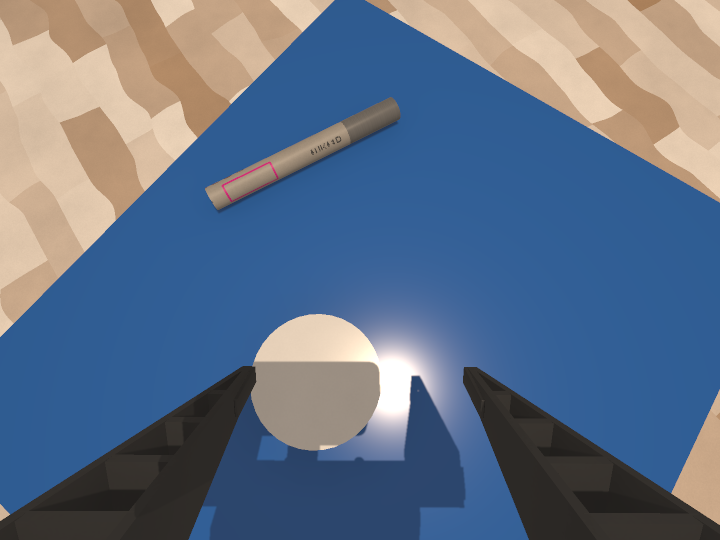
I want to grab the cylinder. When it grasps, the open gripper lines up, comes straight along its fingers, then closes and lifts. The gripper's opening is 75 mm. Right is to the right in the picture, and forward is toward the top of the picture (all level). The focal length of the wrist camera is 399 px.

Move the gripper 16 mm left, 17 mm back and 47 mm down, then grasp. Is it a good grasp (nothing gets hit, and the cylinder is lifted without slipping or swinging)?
No.

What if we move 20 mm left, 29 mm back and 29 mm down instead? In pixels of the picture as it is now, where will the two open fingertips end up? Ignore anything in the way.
(218, 448) and (400, 449)

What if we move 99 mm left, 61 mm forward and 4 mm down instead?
(31, 223) and (212, 224)

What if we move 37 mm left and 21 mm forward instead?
(161, 316) and (360, 317)
